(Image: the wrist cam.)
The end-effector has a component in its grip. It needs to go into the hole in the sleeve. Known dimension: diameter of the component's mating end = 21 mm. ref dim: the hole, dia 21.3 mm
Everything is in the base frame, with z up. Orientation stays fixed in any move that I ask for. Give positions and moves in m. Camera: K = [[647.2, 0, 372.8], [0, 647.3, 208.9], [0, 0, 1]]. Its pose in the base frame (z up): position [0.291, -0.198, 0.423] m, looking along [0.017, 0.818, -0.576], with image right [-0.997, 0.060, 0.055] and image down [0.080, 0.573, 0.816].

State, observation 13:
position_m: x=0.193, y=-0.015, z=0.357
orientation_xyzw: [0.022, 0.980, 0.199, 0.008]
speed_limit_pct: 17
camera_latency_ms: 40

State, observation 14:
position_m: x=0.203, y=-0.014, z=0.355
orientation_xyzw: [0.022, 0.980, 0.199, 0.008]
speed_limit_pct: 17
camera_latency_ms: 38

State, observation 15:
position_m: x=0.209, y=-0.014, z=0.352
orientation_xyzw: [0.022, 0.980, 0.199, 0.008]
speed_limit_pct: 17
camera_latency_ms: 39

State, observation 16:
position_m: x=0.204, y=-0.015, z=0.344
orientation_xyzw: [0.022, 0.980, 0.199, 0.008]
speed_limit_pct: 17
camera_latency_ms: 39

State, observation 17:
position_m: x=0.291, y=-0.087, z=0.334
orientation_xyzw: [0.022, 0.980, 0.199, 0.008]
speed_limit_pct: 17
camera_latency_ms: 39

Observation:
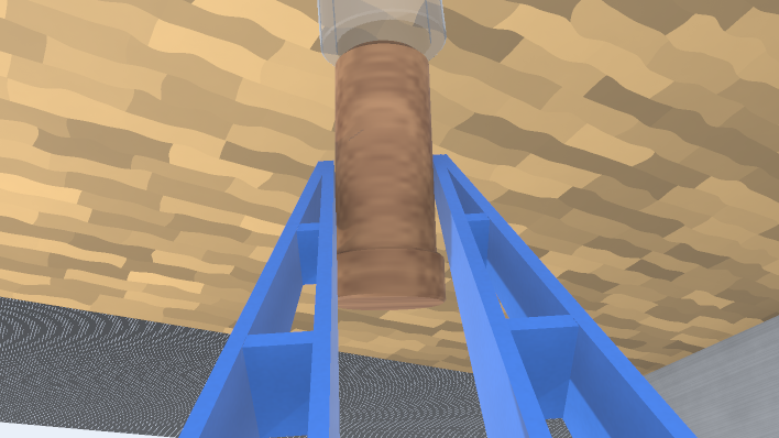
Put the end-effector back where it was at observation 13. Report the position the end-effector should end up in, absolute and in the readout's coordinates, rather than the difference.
x=0.193, y=-0.015, z=0.357
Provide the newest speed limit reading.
17%
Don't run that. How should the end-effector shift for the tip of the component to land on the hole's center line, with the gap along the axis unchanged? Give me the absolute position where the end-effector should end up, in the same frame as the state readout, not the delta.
x=0.290, y=-0.090, z=0.335
